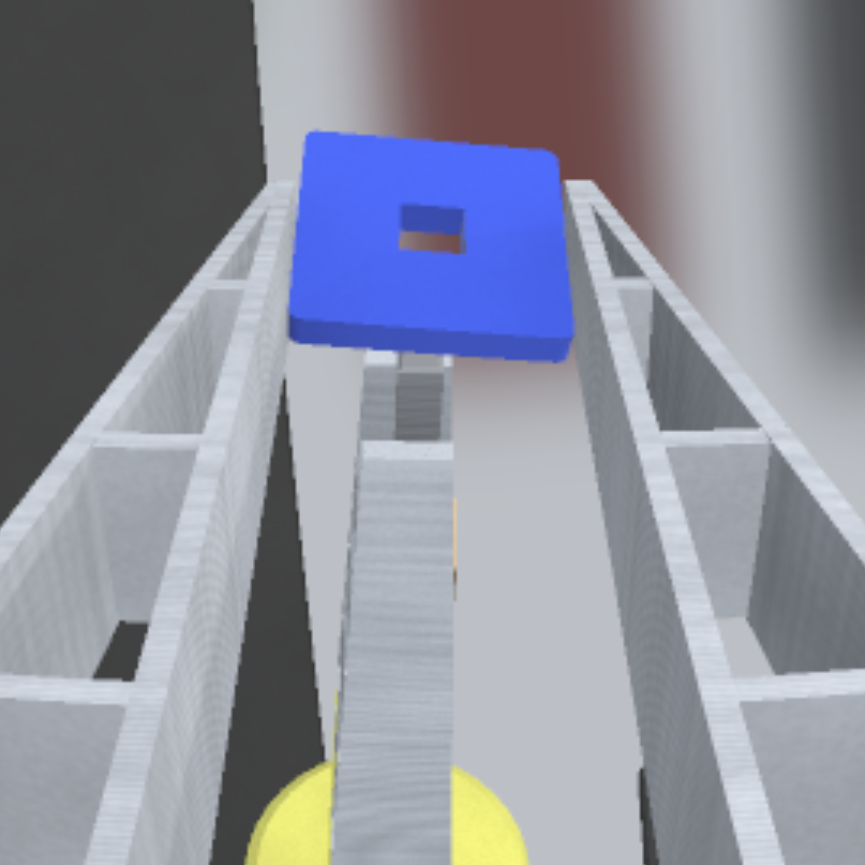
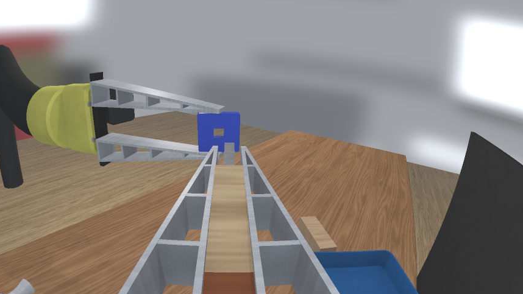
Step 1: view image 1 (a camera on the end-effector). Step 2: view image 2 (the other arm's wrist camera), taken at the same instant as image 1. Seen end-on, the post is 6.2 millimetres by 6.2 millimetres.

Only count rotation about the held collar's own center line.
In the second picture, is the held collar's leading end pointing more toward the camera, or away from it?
Toward

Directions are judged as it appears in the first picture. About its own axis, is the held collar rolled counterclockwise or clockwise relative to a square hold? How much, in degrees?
Clockwise, 0.2°

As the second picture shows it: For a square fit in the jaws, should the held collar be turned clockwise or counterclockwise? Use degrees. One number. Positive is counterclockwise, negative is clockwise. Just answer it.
-0.2

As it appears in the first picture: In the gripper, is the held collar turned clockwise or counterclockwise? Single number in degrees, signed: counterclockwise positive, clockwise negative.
-0.2
